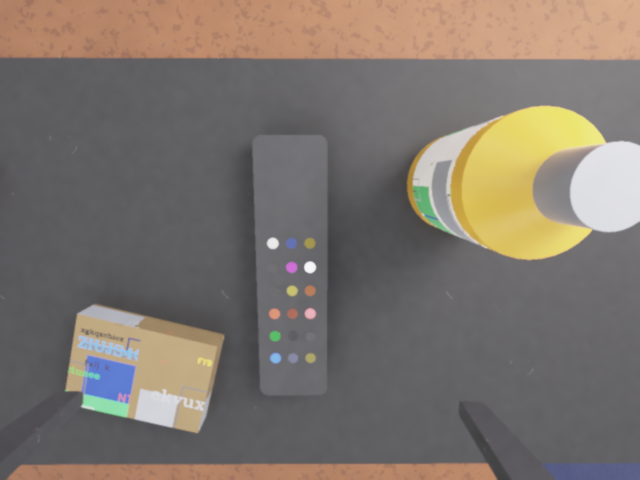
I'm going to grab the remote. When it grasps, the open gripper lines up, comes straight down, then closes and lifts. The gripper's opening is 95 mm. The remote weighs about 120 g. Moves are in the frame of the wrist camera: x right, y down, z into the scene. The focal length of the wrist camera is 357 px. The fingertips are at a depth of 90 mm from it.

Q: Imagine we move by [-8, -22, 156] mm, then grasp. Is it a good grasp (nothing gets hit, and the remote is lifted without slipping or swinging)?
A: Yes.

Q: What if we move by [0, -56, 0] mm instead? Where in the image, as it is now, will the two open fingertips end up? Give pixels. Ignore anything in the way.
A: [83, 176] and [458, 187]

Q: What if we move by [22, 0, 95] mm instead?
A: [246, 316] and [429, 321]

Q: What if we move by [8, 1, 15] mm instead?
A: [142, 378] and [465, 387]

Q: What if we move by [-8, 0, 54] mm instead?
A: [153, 338] and [388, 344]

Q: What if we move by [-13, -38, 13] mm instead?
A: [68, 244] and [398, 253]

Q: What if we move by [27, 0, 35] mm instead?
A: [228, 352] and [497, 359]

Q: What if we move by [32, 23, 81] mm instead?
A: [262, 370] and [460, 376]
